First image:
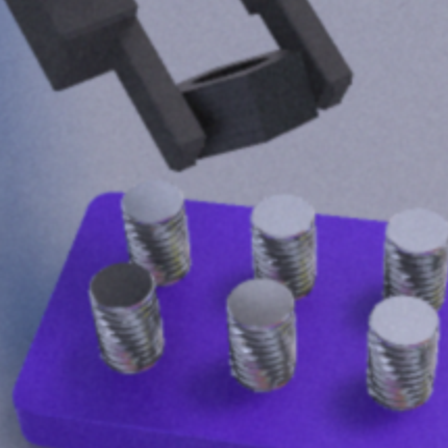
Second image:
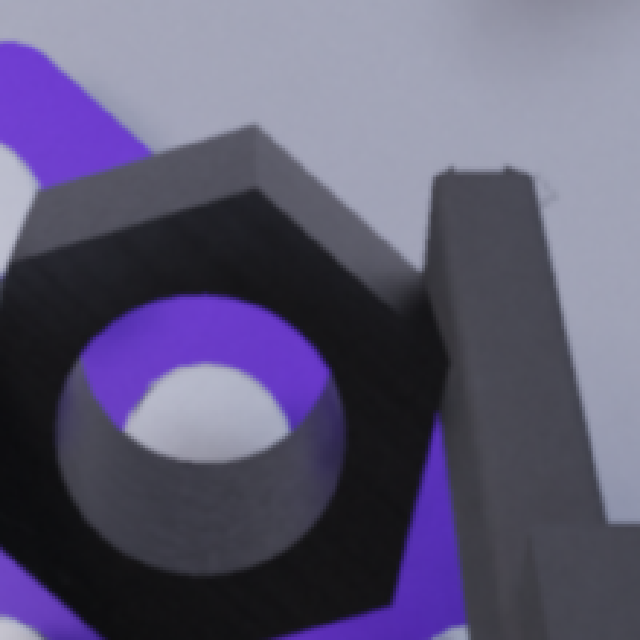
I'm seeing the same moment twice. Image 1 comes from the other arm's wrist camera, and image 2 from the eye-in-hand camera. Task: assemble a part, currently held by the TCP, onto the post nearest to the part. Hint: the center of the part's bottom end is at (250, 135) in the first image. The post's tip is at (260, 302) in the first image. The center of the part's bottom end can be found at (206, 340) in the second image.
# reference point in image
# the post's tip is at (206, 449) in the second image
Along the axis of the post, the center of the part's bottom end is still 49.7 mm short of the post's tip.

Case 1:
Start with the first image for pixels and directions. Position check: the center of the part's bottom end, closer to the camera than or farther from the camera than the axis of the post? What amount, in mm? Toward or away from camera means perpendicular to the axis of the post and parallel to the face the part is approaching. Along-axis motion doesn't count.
Farther, 0.9 mm
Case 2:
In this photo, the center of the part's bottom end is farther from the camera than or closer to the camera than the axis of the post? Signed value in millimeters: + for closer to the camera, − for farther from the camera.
-0.9
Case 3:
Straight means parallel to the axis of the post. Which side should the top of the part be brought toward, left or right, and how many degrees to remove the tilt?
Right, 14°
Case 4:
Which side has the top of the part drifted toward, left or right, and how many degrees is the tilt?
Left, 14°
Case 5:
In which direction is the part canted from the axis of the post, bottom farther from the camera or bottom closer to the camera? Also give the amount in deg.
Closer, 32°
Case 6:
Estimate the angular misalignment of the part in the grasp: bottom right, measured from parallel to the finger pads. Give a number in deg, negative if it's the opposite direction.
-1
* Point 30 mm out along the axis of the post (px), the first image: (255, 208)
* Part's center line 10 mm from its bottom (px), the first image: (235, 87)
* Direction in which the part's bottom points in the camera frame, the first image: [0.31, 0.92, 0.25]
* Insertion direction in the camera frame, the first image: [0.05, 0.68, 0.73]
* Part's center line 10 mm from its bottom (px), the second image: (202, 408)
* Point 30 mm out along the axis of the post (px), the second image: (209, 386)
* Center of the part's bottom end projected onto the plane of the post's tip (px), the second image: (203, 459)
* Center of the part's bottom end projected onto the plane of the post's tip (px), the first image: (259, 299)
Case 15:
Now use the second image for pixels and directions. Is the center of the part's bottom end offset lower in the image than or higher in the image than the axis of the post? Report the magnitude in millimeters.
Lower, 0.8 mm
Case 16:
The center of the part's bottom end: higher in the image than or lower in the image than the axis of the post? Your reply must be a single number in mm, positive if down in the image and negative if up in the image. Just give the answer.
0.8
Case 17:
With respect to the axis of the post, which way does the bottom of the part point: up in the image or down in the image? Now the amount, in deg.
Up, 34°
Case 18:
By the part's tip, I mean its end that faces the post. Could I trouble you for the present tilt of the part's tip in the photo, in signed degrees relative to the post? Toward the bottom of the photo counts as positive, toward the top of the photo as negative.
-34°
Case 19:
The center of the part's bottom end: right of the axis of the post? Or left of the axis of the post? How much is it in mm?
Left, 0.3 mm
